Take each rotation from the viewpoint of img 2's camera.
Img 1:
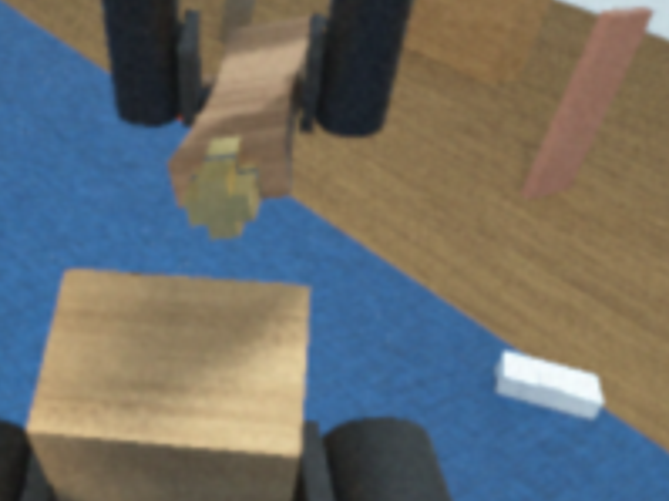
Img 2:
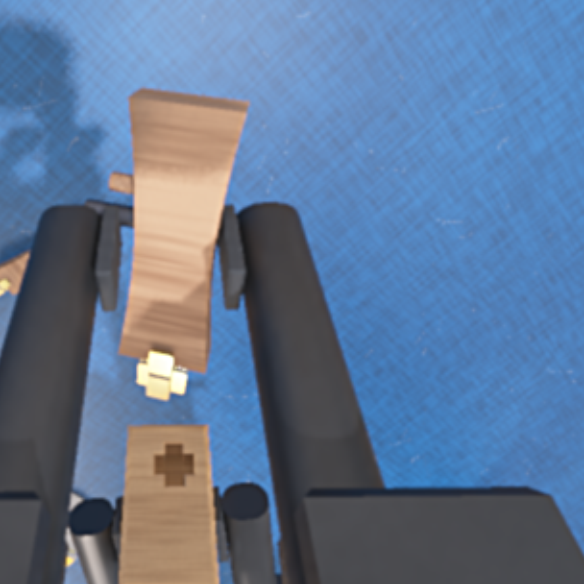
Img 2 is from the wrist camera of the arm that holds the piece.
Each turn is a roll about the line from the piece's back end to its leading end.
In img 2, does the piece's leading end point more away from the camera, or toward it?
away

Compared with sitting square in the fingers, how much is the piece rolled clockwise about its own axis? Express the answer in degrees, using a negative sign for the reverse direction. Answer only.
13

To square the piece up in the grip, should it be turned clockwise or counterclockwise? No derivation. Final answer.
counterclockwise
